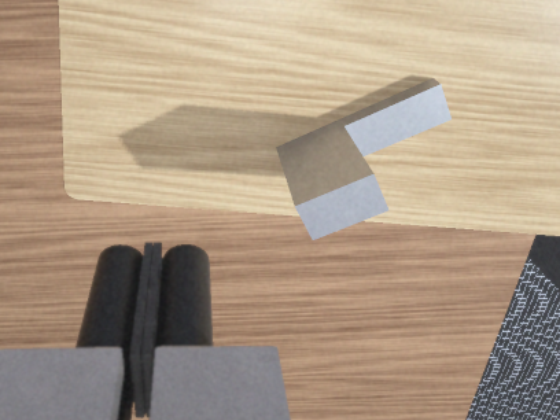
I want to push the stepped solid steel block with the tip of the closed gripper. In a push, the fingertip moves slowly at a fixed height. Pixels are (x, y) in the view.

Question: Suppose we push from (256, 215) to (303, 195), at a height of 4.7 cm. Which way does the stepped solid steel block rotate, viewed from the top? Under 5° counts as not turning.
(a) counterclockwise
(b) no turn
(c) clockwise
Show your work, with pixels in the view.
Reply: In the view, it goes mostly right.
The center of mass is at (339, 165). Projected to the push's height, it's at (346, 177).
The push's line passes through the center of mass.
Pushing right, through the center of mass, slides it with almost no turn.
Answer: b
